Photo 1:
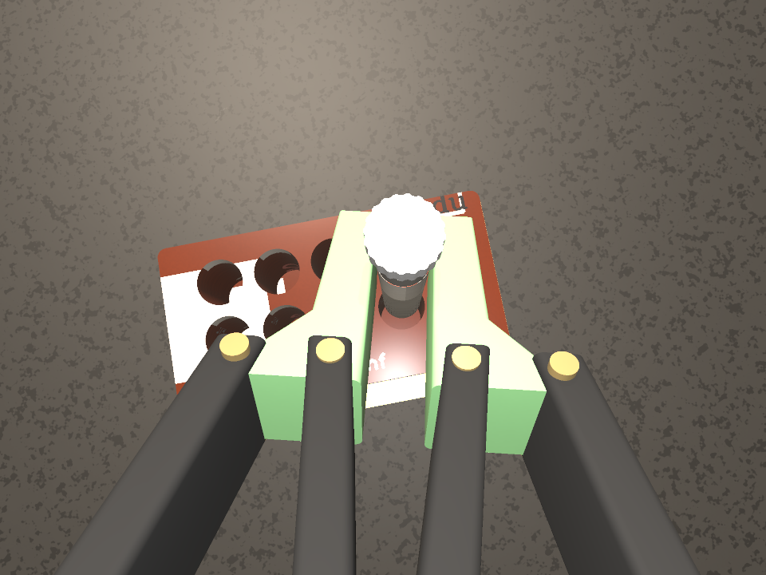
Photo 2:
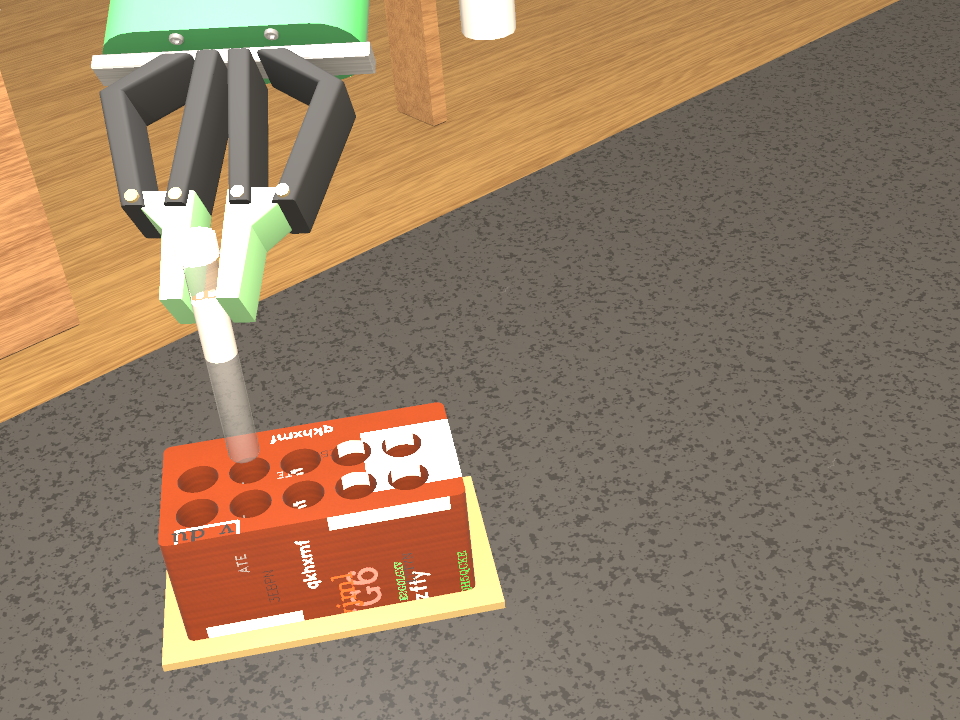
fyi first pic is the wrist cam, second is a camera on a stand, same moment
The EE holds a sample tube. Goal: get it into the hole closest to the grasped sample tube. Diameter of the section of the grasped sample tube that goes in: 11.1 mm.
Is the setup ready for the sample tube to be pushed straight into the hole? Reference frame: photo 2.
Yes. It's lined up and straight, so guide it straight in.
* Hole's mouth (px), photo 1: (401, 306)
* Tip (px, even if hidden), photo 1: (401, 300)
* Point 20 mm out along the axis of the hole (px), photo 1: (402, 298)
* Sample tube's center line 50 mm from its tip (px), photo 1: (402, 273)
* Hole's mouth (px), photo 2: (249, 470)
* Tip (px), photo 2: (244, 454)
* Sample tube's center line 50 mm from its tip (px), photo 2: (217, 339)
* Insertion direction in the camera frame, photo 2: [0.07, 0.82, 0.57]
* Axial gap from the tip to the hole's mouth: 8 mm
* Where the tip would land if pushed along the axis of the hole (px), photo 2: (249, 471)
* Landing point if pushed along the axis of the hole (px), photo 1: (401, 303)
